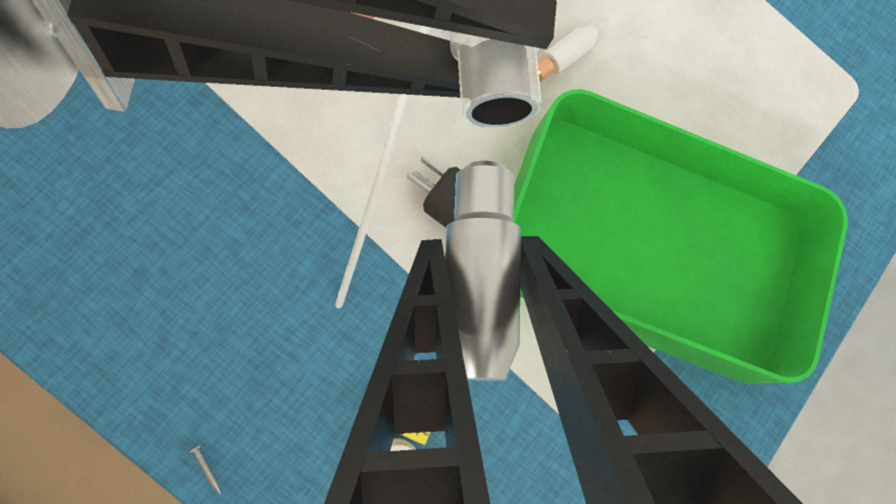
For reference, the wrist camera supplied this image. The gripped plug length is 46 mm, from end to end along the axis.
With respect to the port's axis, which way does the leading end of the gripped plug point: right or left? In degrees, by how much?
right, 5°
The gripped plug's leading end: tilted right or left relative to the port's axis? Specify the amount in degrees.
right, 5°
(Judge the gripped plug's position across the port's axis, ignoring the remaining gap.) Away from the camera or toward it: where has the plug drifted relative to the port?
Away from it
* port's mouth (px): (501, 111)
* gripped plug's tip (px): (485, 168)
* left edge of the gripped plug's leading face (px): (465, 168)
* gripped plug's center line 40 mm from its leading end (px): (480, 350)
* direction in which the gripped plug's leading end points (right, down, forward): [0.04, -0.97, 0.24]
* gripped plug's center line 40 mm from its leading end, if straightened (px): (498, 350)
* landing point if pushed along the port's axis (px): (481, 118)
